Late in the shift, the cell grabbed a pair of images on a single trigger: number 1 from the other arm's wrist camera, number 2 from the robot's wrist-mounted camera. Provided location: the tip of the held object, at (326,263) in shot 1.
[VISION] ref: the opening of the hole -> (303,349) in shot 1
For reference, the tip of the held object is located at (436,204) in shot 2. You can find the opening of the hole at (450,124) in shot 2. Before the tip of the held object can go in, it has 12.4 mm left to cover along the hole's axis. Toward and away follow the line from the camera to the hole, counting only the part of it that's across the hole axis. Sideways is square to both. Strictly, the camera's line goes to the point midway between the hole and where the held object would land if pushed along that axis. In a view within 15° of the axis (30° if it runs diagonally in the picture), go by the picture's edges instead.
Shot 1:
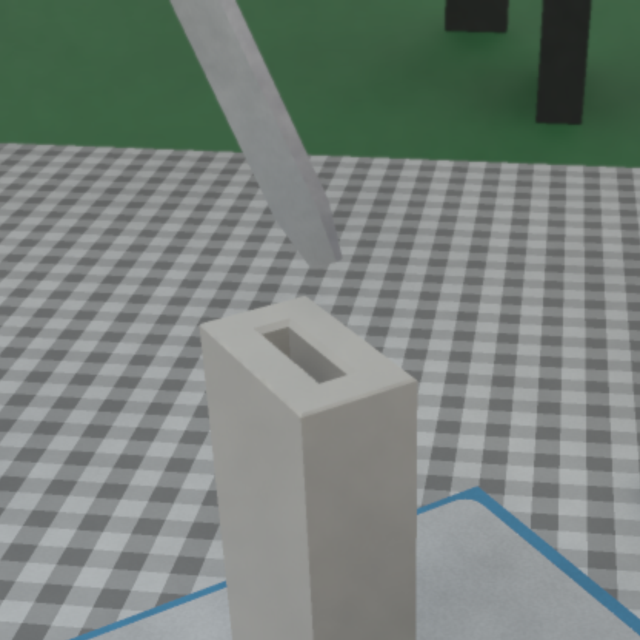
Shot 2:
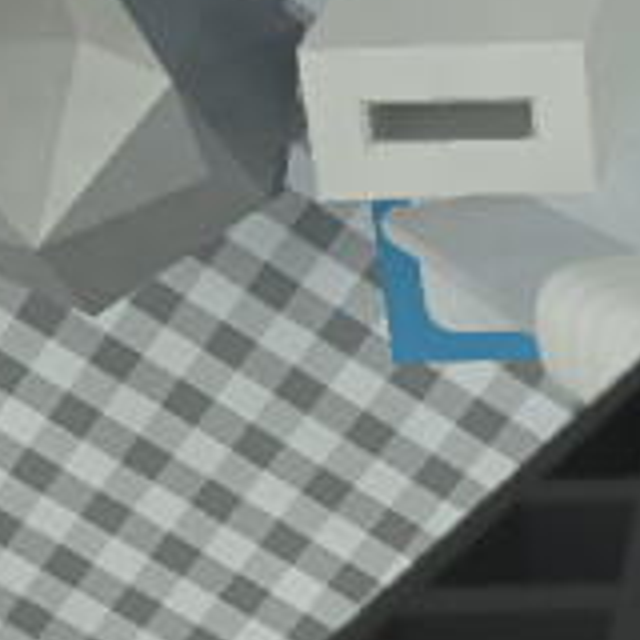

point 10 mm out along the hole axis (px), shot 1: (300,286)
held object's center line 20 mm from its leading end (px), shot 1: (262,129)
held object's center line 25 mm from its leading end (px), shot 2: (501,241)
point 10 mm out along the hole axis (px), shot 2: (434,159)
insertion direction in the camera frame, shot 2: [-0.01, -0.45, 0.90]
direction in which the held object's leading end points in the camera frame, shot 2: [-0.43, -0.18, 0.88]
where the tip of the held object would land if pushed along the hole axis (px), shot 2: (455,160)
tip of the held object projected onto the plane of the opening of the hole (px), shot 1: (329,341)
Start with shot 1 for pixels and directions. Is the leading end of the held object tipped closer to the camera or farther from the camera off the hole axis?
closer
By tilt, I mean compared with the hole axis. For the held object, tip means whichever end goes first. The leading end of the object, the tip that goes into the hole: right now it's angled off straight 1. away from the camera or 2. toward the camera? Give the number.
2
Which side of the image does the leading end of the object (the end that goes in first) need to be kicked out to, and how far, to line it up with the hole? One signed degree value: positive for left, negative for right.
23°
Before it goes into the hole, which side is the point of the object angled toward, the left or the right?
It's angled toward the right.
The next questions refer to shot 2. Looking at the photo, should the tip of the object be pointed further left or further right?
It should be pointed further right.
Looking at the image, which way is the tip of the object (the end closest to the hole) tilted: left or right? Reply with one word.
left
